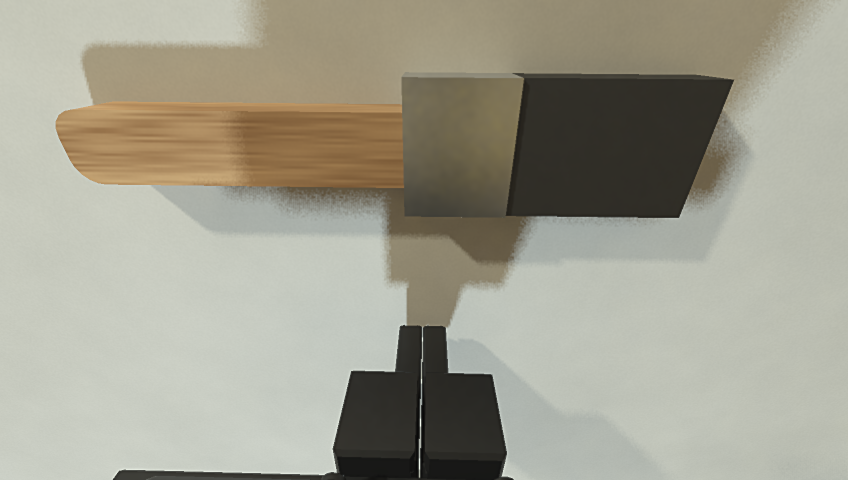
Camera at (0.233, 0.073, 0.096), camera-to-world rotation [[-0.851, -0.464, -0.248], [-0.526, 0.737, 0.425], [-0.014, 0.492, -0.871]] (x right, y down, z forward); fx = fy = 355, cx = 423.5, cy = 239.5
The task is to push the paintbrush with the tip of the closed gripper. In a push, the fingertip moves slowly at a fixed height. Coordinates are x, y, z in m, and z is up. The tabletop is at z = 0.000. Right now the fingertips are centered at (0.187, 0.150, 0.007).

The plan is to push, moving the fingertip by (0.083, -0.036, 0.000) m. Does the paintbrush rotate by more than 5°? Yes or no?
Yes
